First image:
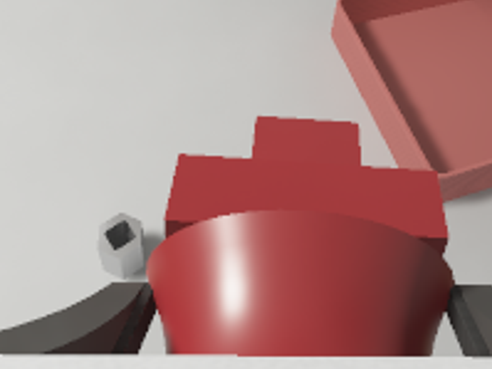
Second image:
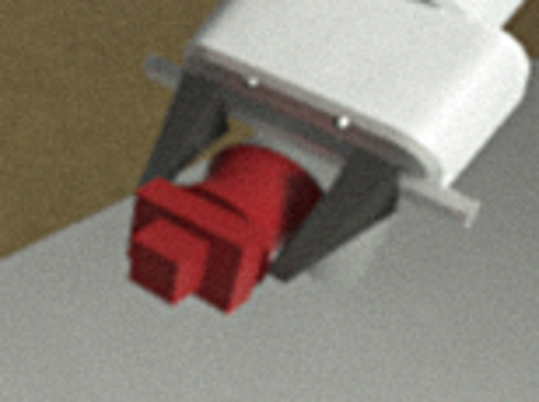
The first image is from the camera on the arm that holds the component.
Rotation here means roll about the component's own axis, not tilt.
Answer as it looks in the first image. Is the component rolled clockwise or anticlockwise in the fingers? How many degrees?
4° clockwise
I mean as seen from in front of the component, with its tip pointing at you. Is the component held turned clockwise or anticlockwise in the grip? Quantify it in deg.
4° anticlockwise
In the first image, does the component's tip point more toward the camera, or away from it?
away
